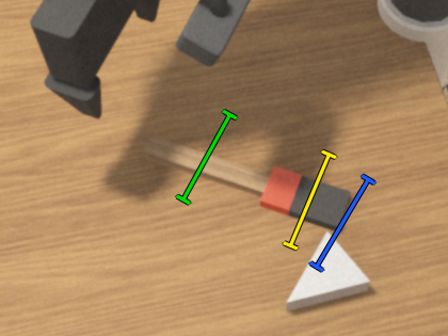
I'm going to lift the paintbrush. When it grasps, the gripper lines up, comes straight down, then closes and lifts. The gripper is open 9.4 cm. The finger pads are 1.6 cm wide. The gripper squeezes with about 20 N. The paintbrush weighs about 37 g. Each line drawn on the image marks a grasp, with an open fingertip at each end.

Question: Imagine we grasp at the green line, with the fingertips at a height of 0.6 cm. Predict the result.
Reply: It's held firmly, and lifts cleanly.
